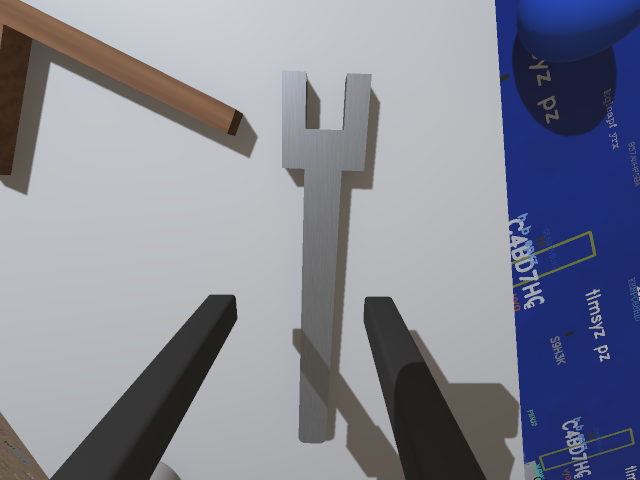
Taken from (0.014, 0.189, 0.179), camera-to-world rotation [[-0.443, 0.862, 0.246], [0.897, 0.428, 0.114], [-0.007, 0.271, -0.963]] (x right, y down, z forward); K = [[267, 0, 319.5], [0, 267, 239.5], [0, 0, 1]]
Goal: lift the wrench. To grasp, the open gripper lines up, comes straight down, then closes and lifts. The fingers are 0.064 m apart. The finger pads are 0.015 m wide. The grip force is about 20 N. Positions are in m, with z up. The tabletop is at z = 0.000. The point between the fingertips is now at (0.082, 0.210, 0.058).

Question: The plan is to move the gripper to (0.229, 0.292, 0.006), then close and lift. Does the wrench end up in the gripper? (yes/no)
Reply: no

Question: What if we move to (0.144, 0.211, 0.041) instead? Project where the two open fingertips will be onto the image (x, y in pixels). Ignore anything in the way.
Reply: (210, 372) and (312, 374)

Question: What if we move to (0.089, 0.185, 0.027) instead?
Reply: (209, 273) and (314, 275)

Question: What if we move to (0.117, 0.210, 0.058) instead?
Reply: (213, 359) and (331, 361)

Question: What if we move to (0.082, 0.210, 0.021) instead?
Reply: (255, 277) and (354, 278)
